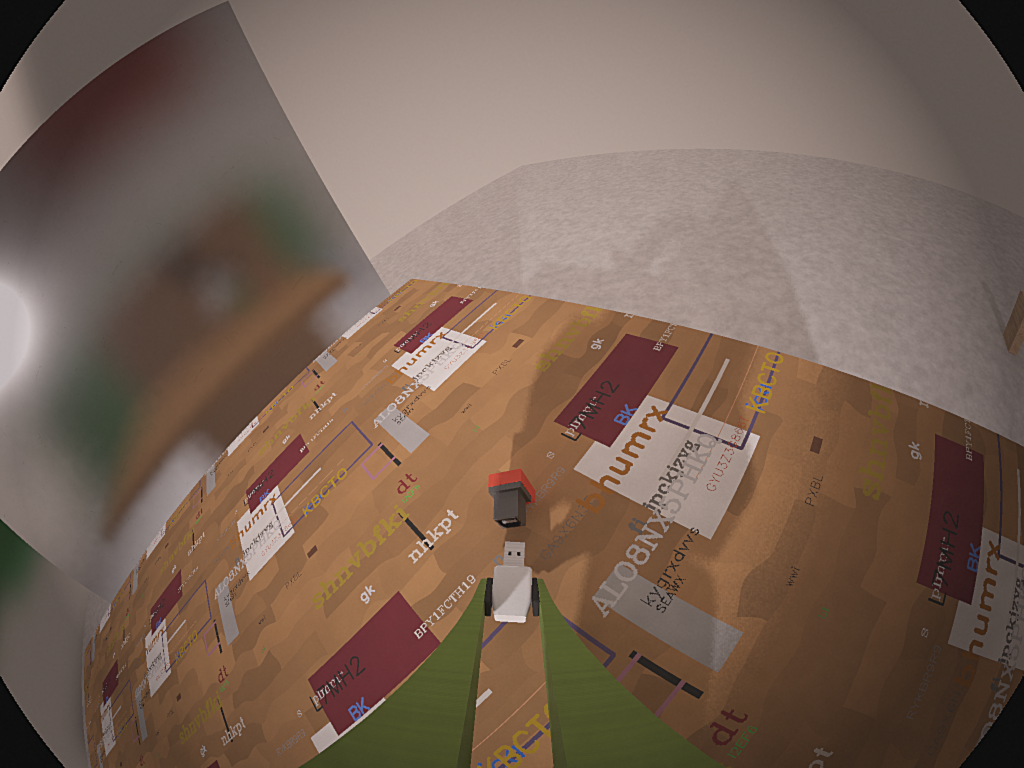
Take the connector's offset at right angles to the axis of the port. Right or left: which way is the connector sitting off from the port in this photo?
right
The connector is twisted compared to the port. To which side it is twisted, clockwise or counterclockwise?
Clockwise
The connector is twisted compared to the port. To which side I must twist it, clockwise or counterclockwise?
Counterclockwise
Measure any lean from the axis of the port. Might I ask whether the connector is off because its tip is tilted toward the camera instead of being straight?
No
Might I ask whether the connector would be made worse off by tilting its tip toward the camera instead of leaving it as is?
No
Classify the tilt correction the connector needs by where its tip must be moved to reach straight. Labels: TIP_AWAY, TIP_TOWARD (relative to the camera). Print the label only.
TIP_TOWARD
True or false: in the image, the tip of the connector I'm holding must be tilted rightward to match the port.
False
